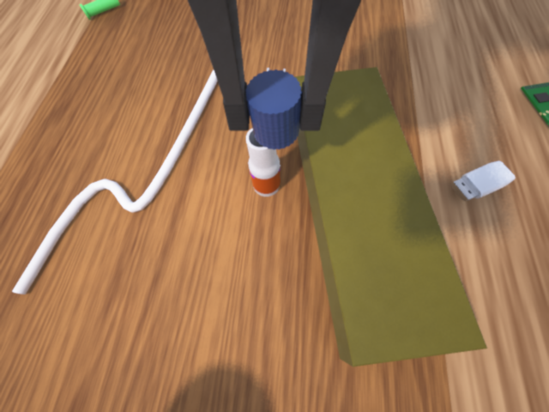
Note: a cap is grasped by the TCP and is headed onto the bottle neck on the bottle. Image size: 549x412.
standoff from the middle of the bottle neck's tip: 7 mm
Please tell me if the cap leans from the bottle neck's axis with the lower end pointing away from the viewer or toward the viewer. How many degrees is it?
away, 3.4°
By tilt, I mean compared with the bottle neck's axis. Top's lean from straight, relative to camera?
3.4° toward the camera.
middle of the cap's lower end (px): x=276, y=129
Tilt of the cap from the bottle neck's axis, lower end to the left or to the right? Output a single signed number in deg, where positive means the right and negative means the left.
+1.5
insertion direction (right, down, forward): [0.03, 0.40, 0.91]
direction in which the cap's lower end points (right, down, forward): [0.06, 0.35, 0.94]
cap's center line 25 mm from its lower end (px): x=273, y=91
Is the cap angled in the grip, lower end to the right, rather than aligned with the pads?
yes
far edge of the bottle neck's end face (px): x=260, y=125
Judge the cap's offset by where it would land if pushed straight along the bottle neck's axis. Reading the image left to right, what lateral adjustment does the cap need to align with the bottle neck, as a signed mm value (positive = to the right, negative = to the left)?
-8 mm
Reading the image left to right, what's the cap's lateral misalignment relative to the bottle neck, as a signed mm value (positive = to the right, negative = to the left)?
+8 mm
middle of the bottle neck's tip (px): x=260, y=137
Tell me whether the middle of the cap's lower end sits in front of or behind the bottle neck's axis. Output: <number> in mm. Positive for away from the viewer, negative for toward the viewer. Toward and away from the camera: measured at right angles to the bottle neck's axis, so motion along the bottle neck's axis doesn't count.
-2
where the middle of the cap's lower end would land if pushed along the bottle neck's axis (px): x=276, y=139
